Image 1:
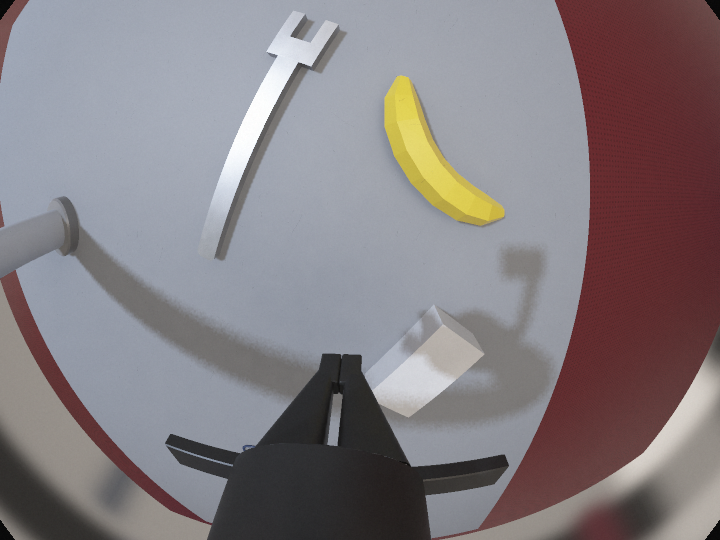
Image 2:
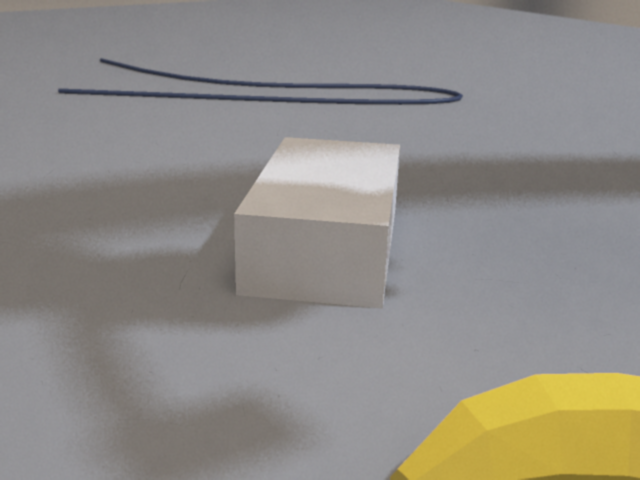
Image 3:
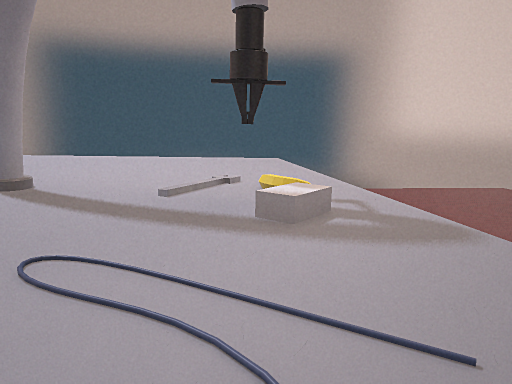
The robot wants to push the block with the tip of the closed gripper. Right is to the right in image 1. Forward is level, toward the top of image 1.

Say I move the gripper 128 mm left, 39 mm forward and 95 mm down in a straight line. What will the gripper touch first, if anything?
Nothing
